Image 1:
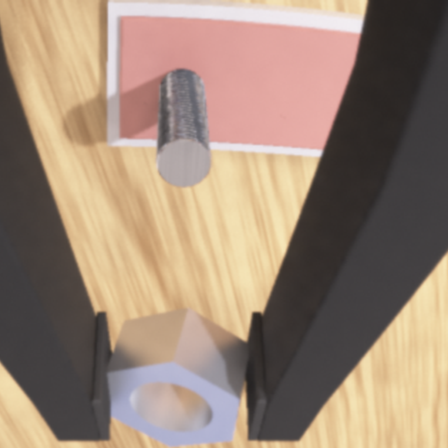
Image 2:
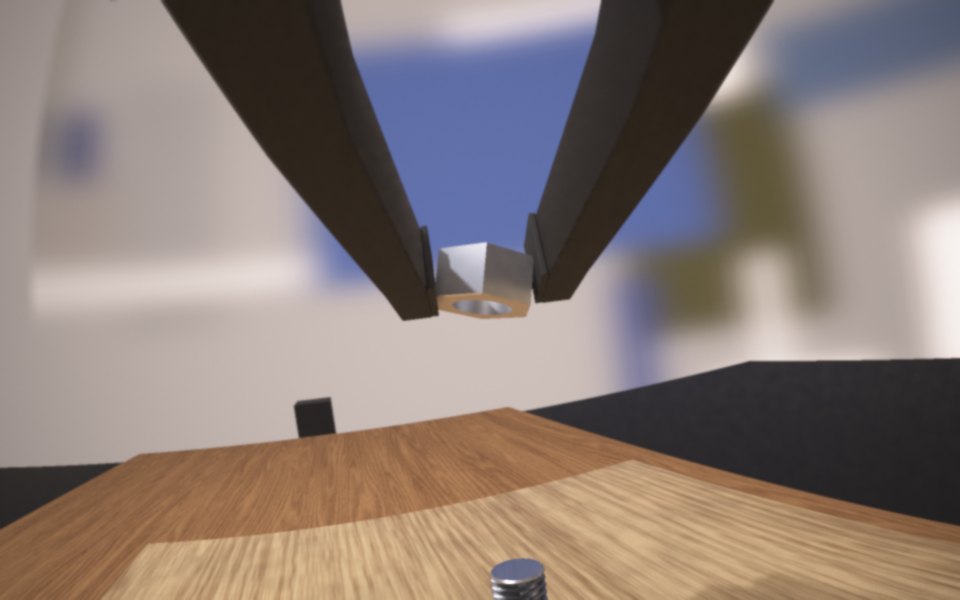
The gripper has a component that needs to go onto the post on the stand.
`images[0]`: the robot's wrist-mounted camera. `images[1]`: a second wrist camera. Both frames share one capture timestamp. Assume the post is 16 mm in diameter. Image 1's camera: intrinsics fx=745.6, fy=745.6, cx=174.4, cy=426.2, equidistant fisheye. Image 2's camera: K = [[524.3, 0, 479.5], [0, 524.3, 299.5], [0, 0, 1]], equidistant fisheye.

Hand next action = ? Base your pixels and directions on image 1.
Tilt the component's tail end 13.0 deg right and 10.5 deg to the near side, pivoting on its leading end. Move the component 6 mm to the near side. Then slide it straight on.
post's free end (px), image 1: (183, 164)
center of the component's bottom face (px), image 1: (186, 354)
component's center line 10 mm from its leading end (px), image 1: (175, 393)
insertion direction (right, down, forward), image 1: [0.00, -0.73, 0.69]
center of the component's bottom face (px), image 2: (482, 307)
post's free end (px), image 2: (516, 569)
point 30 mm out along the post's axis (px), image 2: (503, 471)
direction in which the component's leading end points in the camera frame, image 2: [-0.08, 0.96, -0.25]
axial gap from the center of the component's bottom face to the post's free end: 75 mm
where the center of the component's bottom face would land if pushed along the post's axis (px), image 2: (515, 560)
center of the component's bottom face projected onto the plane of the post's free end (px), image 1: (182, 182)
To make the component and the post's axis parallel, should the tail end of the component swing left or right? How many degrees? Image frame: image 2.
left, 12.1 deg
